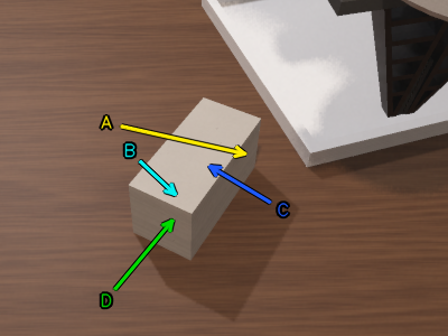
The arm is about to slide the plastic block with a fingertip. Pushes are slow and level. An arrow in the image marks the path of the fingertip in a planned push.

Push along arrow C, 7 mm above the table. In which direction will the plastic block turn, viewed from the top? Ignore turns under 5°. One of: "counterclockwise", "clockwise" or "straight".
counterclockwise
